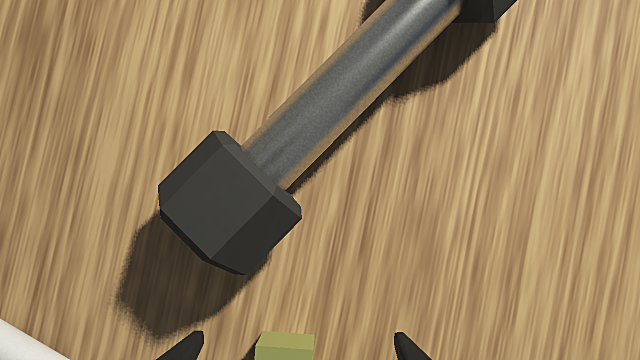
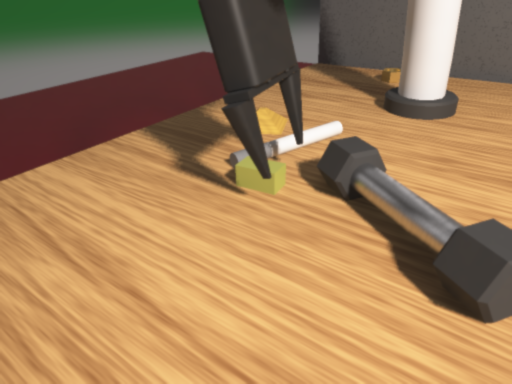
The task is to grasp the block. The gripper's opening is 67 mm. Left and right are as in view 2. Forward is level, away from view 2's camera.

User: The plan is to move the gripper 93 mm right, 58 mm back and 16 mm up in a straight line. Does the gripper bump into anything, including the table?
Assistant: Yes.
